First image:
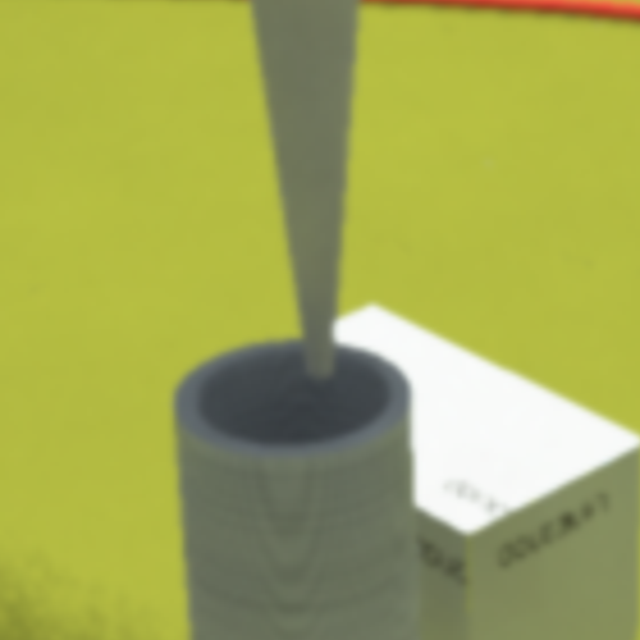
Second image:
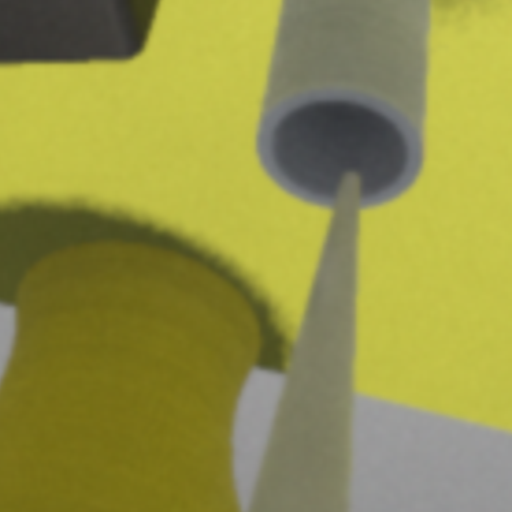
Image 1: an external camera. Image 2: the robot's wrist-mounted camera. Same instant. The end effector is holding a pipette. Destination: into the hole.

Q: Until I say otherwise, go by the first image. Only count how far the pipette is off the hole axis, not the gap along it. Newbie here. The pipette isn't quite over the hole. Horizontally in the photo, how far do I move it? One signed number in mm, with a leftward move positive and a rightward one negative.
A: +2.3 mm
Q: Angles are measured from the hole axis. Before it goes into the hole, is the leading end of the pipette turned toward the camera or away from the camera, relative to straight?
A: away
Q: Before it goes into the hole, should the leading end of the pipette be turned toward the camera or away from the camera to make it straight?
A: toward
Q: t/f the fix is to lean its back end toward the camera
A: false
